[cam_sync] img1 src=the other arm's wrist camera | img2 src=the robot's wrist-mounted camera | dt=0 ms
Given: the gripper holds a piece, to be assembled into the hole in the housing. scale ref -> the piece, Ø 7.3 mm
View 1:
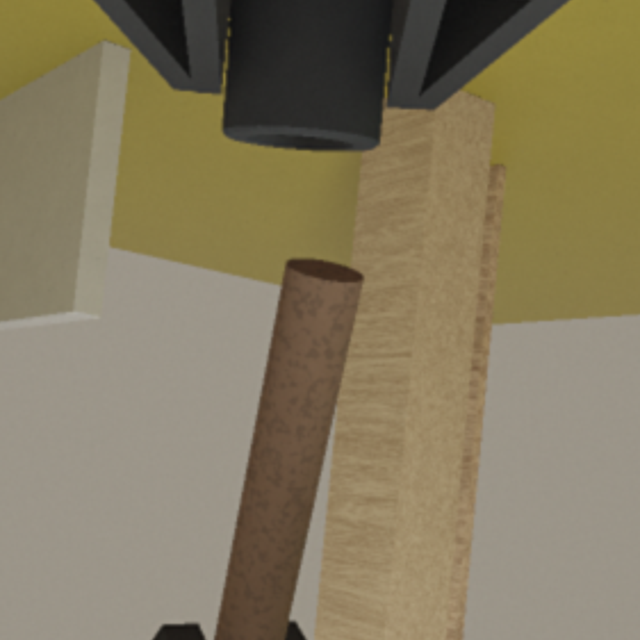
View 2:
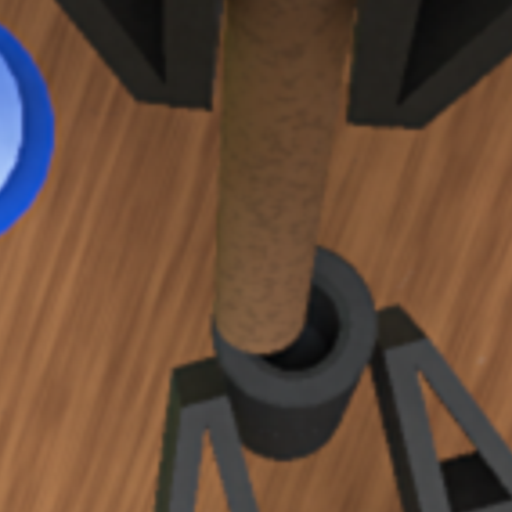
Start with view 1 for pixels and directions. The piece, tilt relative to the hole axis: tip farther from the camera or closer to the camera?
closer
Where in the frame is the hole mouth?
(300, 142)
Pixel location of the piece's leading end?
(325, 269)
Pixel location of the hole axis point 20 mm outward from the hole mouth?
(282, 364)
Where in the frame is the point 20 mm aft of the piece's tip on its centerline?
(284, 466)
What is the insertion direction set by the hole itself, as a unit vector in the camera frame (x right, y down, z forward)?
[0.08, -0.99, -0.14]
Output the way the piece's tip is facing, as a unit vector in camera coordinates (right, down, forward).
[0.18, -0.91, -0.37]
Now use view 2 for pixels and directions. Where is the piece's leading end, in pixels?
(259, 310)
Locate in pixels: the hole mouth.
(294, 323)
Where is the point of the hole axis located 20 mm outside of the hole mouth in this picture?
(300, 277)
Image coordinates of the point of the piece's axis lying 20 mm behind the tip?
(272, 183)
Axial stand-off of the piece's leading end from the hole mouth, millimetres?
11.1 mm
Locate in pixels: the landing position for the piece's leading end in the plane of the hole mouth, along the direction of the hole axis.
(258, 334)
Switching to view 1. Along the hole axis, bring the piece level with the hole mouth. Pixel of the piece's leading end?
(335, 144)
